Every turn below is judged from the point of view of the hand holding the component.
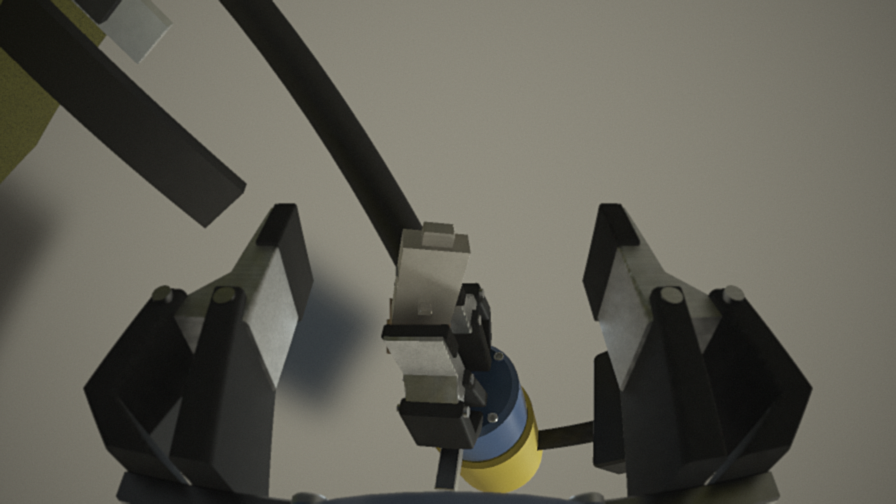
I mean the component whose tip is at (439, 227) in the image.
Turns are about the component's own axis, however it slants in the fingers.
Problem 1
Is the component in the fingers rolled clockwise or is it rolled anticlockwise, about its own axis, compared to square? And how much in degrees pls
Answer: Clockwise, 11°
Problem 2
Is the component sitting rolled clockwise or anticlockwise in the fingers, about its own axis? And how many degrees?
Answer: Clockwise, 11°
